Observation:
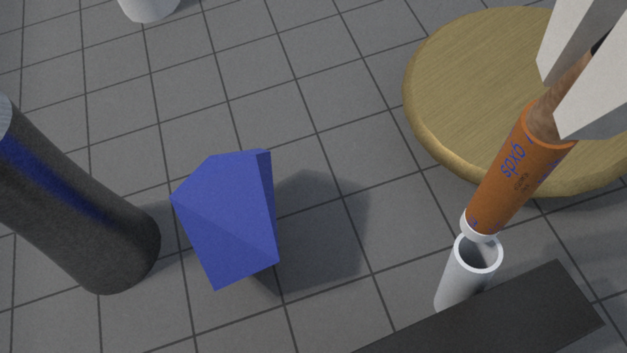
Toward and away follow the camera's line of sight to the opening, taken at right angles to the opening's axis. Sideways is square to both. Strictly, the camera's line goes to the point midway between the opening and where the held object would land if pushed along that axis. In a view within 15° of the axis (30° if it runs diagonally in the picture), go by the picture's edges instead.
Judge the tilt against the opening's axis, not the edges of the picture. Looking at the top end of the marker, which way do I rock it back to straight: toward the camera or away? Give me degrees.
Away from the camera, 3°
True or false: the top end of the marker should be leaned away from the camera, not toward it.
True
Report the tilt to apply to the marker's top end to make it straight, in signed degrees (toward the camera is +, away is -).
-3°
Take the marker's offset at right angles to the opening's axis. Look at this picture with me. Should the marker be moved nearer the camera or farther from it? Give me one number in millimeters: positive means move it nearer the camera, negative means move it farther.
+6.2 mm
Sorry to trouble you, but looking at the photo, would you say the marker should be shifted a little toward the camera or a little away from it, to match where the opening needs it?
toward
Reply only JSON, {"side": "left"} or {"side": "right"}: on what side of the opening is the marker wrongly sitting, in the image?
{"side": "left"}
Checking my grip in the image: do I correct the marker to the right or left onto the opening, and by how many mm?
Right, 3.2 mm
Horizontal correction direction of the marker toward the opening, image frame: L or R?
R
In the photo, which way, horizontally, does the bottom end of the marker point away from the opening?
Left
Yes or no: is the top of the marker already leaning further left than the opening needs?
no
